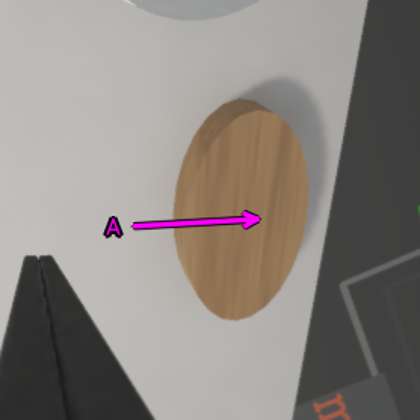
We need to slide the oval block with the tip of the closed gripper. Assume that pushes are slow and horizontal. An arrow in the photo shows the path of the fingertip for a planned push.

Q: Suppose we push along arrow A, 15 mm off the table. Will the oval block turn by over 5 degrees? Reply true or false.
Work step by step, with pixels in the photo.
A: The push goes from (134, 226) to (257, 219).
In the photo, it goes mostly right.
The center of mass is at (237, 214). Projected to the push's height, it's at (242, 220).
The push's line passes through the center of mass.
Pushing right, through the center of mass, slides it with almost no turn.
Answer: false
